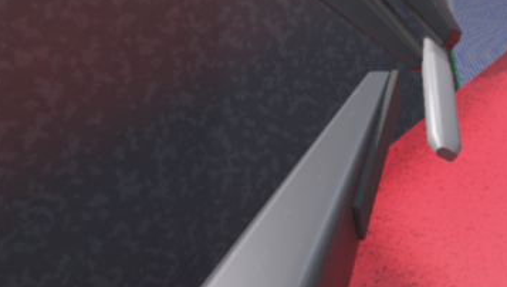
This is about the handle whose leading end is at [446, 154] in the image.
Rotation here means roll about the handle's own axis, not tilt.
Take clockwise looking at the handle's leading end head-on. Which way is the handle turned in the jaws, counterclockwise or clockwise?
Counterclockwise
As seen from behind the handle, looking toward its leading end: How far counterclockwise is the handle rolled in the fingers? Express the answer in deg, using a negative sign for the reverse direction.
-10
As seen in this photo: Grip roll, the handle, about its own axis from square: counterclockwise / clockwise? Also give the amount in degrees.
Counterclockwise, 10 degrees
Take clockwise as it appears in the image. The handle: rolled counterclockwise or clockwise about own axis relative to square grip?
Counterclockwise
